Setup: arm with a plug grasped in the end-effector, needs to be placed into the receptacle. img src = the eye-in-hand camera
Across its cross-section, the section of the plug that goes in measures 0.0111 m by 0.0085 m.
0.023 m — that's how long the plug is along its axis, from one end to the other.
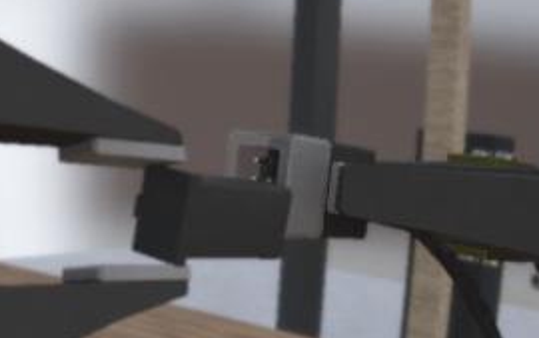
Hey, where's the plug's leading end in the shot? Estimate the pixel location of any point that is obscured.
(267, 219)
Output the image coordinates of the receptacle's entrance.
(255, 181)
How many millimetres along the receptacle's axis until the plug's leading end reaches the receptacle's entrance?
2 mm
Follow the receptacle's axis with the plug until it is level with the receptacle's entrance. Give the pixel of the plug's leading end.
(275, 219)
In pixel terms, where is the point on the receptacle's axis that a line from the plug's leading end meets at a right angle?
(246, 180)
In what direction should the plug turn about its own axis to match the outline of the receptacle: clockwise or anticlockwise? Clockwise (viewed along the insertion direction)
anticlockwise
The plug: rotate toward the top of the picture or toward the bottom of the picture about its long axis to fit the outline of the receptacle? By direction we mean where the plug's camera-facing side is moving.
up
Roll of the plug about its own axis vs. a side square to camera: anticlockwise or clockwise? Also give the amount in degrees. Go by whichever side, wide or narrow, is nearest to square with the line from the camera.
10° clockwise
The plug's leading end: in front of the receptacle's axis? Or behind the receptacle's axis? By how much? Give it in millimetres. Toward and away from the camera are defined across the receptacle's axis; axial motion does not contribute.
5 mm in front
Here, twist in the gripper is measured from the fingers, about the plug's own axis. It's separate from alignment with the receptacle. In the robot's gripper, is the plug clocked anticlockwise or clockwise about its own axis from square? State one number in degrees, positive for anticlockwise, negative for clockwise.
-17
